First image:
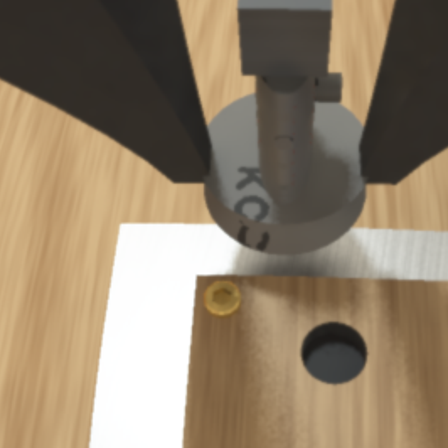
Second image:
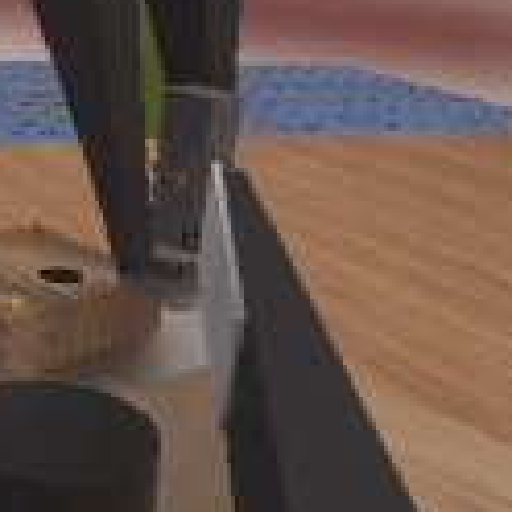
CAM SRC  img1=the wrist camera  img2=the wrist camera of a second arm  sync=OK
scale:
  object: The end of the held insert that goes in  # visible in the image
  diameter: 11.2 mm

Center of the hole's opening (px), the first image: [334, 352]
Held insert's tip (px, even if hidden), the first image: [285, 202]
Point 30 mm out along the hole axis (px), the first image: [349, 272]
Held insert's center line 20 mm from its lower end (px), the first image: [285, 137]
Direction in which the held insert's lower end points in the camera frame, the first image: [0.00, 0.42, 0.91]
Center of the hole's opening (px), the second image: [60, 275]
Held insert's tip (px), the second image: [174, 303]
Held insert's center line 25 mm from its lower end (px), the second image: [187, 207]
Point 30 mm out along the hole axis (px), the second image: [72, 165]
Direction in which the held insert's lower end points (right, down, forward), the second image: [-0.10, 0.96, 0.27]
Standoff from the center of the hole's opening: 0.9 mm
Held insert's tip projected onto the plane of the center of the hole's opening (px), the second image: [173, 306]
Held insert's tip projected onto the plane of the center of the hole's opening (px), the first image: [285, 205]

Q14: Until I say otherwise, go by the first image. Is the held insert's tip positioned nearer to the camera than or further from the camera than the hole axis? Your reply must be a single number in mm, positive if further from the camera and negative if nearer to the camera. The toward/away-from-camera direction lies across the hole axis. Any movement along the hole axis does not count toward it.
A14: 29.9

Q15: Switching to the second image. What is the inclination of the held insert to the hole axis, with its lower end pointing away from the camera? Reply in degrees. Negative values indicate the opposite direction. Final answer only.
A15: 0
